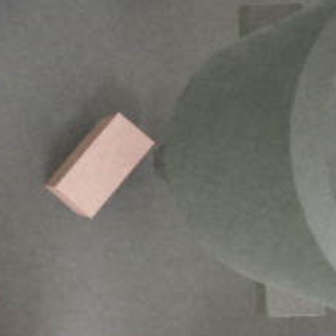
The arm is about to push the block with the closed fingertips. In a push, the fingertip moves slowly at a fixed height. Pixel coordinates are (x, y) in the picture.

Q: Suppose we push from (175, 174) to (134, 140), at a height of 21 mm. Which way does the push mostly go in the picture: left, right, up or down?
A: left

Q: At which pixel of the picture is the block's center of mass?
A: (96, 165)

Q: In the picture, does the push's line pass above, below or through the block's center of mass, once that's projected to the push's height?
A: Above it

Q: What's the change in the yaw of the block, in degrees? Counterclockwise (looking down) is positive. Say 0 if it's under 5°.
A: 25
